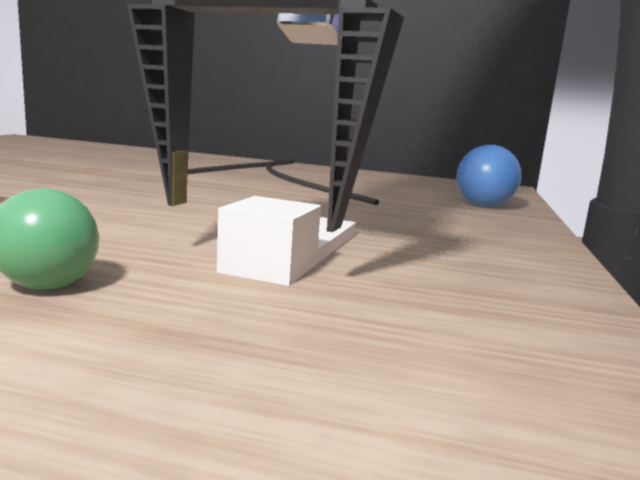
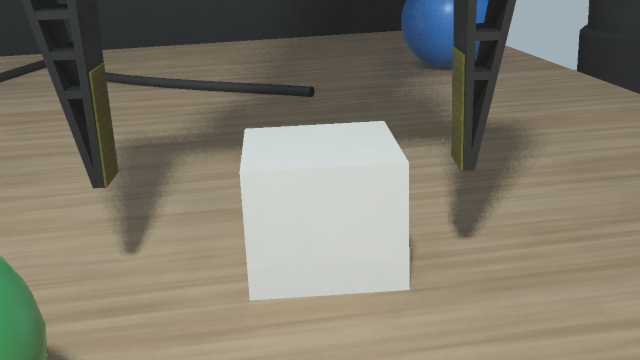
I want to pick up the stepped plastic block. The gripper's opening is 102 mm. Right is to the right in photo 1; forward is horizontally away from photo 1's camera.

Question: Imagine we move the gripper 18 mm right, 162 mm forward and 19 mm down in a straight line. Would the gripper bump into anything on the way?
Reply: No
